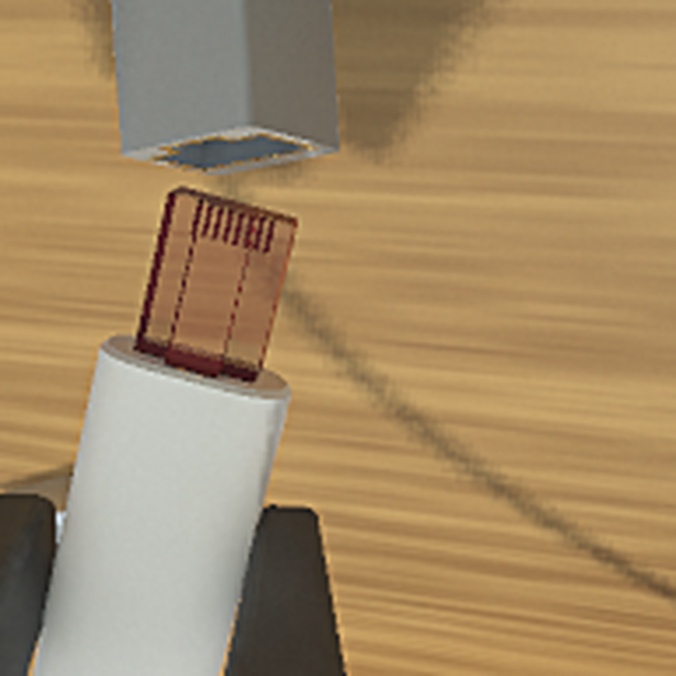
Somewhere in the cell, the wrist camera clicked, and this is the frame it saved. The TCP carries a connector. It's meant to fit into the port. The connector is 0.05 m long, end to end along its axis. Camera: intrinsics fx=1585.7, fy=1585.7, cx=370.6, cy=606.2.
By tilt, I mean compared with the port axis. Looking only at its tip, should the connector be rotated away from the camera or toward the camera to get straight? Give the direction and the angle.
Away from the camera, 17°
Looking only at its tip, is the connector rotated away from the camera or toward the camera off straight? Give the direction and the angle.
Toward the camera, 17°
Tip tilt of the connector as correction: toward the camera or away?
As correction, the tip should be tilted 17° away from the camera.
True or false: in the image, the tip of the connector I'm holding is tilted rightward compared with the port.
True
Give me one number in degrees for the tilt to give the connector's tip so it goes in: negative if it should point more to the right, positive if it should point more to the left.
+17°
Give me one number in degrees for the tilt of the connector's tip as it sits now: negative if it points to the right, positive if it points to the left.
-17°
